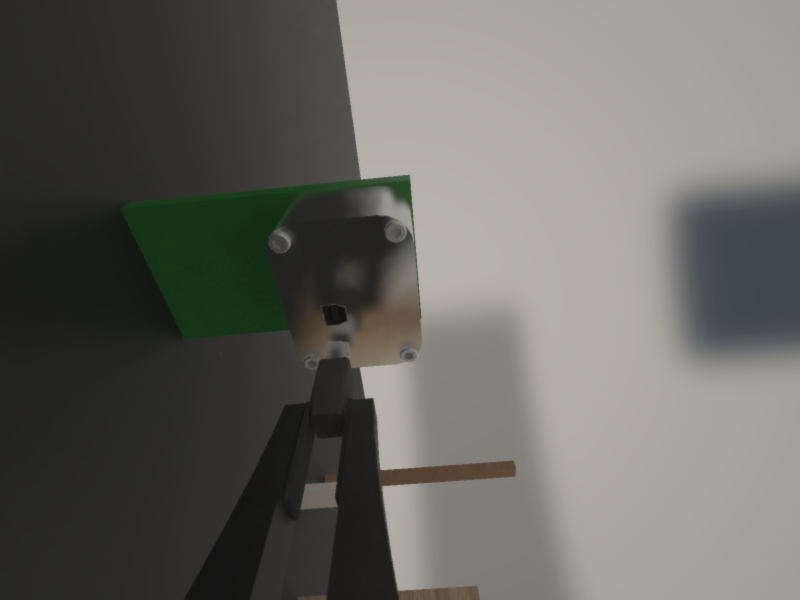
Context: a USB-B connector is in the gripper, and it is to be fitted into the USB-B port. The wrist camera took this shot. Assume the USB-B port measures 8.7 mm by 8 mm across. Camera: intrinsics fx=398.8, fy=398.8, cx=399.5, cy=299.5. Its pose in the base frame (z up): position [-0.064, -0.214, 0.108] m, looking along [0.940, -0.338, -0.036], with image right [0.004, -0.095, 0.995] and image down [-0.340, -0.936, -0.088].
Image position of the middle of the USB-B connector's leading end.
(340, 348)
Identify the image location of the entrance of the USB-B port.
(335, 315)
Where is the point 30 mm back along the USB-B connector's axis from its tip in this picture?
(330, 411)
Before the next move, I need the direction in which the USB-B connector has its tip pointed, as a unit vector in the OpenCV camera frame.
[-0.03, -0.53, 0.85]
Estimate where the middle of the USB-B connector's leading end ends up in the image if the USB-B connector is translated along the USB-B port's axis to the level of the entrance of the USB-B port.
(340, 344)
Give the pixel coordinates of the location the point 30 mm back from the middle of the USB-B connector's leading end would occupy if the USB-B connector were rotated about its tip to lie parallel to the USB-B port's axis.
(329, 411)
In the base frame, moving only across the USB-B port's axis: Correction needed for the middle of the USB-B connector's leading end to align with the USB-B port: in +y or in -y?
+y
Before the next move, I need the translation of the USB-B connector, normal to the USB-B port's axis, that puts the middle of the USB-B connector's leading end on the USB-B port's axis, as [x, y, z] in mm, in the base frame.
[-3.0, 13.4, 0.3]
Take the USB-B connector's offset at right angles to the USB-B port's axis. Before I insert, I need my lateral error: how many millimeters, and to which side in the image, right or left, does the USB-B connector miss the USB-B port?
4.1 mm, right
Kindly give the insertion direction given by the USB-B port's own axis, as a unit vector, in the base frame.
[0.98, 0.22, 0.00]
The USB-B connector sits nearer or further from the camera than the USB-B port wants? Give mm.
Further, 13.1 mm.
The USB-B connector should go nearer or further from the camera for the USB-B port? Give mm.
Nearer, 13.1 mm.
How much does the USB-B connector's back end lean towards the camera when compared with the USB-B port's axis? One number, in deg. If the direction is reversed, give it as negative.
1
